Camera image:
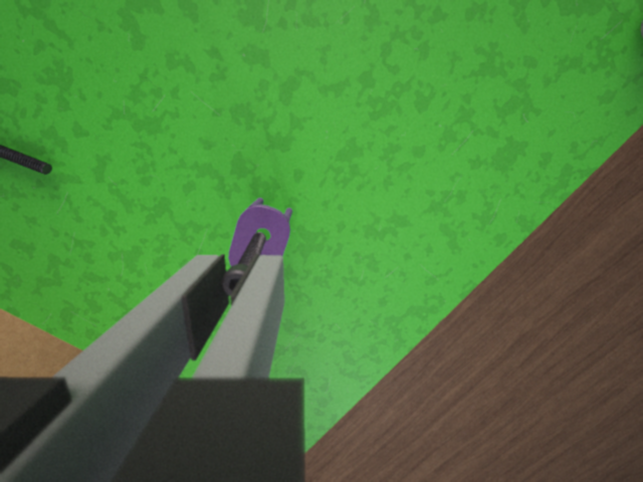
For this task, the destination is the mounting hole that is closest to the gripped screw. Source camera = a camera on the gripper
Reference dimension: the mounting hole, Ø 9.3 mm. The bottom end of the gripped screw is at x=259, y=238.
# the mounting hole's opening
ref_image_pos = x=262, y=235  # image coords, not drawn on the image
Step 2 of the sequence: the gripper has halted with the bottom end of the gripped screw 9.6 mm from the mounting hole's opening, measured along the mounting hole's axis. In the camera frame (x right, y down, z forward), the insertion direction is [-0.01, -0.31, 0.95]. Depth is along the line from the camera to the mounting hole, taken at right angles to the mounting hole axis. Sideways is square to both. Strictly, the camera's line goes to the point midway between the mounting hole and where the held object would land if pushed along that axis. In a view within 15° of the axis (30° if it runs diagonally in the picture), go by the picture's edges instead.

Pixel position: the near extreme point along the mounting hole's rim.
x=266, y=229
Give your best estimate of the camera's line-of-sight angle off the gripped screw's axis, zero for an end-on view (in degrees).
22
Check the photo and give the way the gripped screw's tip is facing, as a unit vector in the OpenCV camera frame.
[-0.04, -0.34, 0.94]
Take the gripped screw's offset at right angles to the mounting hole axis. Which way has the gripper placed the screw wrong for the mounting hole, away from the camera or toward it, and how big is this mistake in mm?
Toward the camera, 1.1 mm.
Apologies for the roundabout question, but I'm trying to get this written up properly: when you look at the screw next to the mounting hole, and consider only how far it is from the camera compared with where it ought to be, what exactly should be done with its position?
Move it farther from the camera
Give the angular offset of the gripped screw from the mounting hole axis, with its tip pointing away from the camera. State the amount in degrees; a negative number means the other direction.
-1
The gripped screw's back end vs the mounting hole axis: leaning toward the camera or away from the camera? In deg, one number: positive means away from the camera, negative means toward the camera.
1
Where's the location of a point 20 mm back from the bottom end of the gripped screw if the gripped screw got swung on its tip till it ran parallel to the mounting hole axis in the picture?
x=252, y=250
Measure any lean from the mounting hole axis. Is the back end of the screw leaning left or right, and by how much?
Right, 2°
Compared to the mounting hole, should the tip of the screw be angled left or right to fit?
Right.
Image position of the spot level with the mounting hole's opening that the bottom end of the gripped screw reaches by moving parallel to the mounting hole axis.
x=262, y=233
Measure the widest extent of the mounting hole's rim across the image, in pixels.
16
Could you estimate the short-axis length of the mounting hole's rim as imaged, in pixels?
14
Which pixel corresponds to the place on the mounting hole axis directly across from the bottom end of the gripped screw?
x=259, y=240
